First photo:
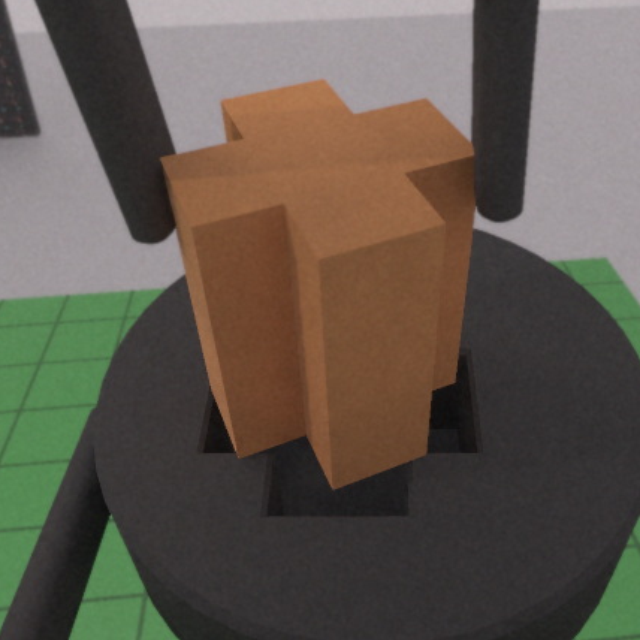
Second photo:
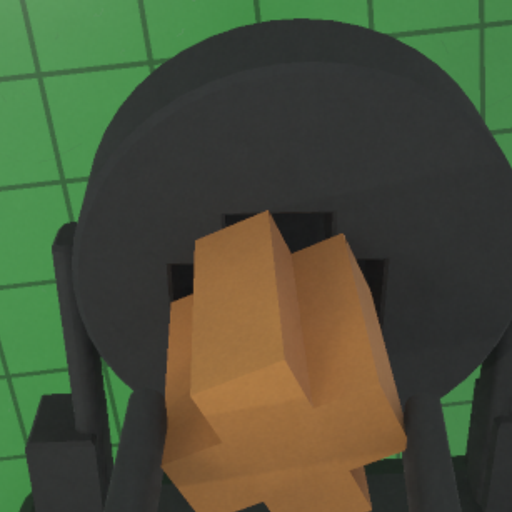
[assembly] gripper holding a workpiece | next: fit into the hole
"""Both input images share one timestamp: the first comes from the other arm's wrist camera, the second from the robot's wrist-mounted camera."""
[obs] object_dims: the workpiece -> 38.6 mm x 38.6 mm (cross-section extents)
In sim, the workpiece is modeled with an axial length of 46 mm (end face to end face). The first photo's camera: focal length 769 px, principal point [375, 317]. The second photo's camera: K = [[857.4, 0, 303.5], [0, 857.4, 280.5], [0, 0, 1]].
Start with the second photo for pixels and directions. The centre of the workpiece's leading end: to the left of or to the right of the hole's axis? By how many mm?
1 mm left

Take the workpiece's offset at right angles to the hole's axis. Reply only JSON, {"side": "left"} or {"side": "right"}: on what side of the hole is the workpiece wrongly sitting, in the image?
{"side": "left"}

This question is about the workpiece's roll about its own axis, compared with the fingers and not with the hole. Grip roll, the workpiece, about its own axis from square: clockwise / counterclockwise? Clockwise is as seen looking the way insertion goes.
counterclockwise

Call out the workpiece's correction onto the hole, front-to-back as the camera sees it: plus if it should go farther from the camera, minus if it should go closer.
+3 mm

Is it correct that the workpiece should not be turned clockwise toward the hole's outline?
No

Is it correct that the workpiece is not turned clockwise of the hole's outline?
Yes
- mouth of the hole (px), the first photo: [342, 397]
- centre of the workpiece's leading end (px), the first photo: [333, 385]
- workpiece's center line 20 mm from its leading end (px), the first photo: [329, 299]
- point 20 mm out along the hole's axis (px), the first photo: [338, 313]
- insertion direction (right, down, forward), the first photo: [0.00, 0.71, 0.70]
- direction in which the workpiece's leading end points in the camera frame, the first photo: [0.00, 0.71, 0.70]
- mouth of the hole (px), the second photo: [278, 305]
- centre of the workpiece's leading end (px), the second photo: [271, 296]
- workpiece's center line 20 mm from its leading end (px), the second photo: [277, 358]
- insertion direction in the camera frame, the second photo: [-0.08, -0.57, 0.82]
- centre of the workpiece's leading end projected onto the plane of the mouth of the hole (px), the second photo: [271, 296]
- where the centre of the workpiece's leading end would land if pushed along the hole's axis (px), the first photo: [333, 386]
